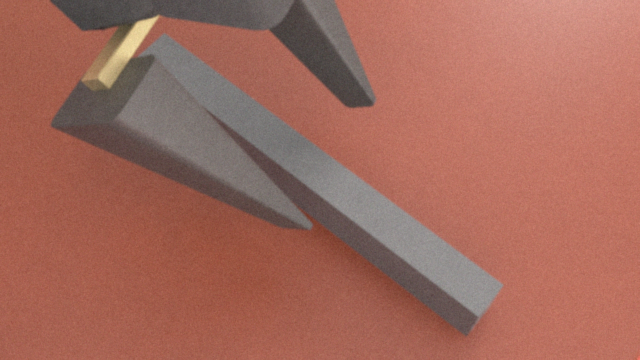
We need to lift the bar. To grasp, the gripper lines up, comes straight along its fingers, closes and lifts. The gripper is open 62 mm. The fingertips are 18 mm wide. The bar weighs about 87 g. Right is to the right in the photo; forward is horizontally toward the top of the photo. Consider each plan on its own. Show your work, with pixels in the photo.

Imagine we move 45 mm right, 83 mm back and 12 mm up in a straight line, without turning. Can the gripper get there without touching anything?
Path of the gripper's tip: (331, 164) to (456, 350)
Height above the table: 34 mm to 46 mm
Nothing is in the way.
Answer: Yes

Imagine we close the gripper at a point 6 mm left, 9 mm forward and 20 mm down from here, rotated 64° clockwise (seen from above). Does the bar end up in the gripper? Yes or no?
Open fingertips: (248, 167) and (386, 165)
Their height above the table: 14 mm
Way in: a finger hits the bar at (246, 104).
Answer: No

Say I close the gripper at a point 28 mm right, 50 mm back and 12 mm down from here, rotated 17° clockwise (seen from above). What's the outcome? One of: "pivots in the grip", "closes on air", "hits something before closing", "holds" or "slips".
Open fingertips: (349, 340) and (446, 233)
Their height above the table: 22 mm
Way in: clear.
The fingers overlap it by 16 mm from their tips.
Width at the pads: 18 mm
Once gripped, the pads press on it head-on.
Weight: about 87 g
Center of mass: (308, 178)
The pads can hold that.
Answer: holds

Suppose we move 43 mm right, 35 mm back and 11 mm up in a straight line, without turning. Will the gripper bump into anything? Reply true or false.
Path of the gripper's tip: (331, 164) to (441, 232)
Height above the table: 34 mm to 45 mm
Nothing is in the way.
Answer: false

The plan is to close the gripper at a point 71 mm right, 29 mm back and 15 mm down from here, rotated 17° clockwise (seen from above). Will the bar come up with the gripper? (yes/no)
Open fingertips: (452, 293) and (540, 193)
Their height above the table: 19 mm
Way in: a finger hits the bar at (418, 256).
Answer: no

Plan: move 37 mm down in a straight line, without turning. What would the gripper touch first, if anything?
Path of the gripper's tip: (331, 164) to (329, 200)
Height above the table: 34 mm to -4 mm
After 30 mm, a finger hits the table at (342, 137).
Answer: The table

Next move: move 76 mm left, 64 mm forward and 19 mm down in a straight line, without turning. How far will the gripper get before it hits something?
Path of the gripper's tip: (331, 164) to (171, 61)
Height above the table: 34 mm to 15 mm
Nothing is in the way.
Answer: All the way

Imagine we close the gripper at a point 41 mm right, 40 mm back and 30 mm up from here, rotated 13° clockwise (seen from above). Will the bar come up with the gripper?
Open fingertips: (395, 284) and (490, 164)
Their height above the table: 64 mm
Way in: clear.
Between the pads: nothing. They close 38 mm short of it.
Answer: No
